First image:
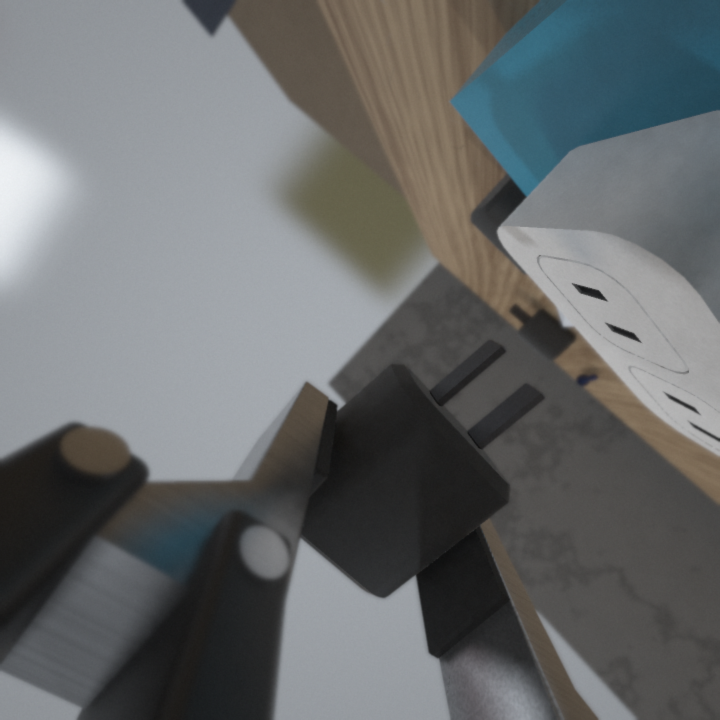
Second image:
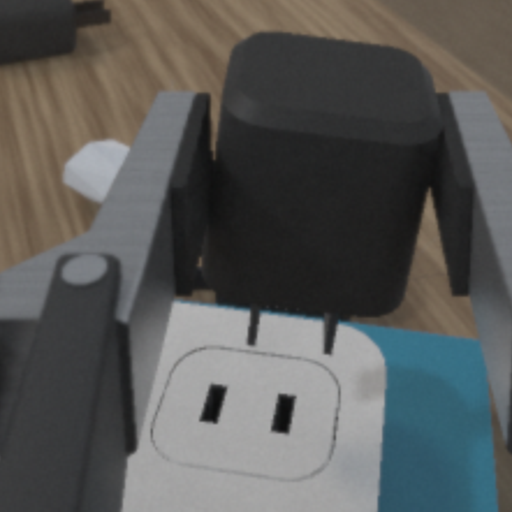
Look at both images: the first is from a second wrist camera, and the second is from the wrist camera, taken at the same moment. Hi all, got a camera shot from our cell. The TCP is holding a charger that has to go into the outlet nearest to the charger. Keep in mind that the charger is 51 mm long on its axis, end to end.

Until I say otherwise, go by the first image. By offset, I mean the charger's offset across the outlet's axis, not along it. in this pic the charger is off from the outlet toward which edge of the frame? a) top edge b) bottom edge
a
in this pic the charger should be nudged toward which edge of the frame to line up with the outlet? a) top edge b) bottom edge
b
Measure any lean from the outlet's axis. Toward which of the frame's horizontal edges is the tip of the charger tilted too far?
Toward the bottom edge
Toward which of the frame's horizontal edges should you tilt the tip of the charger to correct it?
Toward the top edge
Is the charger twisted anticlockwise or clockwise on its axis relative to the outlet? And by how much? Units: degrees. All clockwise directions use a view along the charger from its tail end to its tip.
Anticlockwise, 7°
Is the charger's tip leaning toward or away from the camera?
It's leaning away from the camera.
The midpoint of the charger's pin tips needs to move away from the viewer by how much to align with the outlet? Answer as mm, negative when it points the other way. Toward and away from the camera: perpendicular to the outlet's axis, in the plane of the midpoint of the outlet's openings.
6.7
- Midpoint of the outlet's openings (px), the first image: (606, 312)
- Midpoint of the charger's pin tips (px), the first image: (518, 367)
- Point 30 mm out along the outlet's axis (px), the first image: (495, 415)
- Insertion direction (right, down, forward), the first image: [0.67, -0.72, -0.20]
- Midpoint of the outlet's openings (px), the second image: (248, 408)
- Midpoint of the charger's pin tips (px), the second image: (289, 336)
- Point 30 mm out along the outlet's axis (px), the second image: (252, 267)
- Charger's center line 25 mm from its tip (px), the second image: (310, 215)
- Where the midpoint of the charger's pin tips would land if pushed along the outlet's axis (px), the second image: (285, 428)
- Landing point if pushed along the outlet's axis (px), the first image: (597, 291)
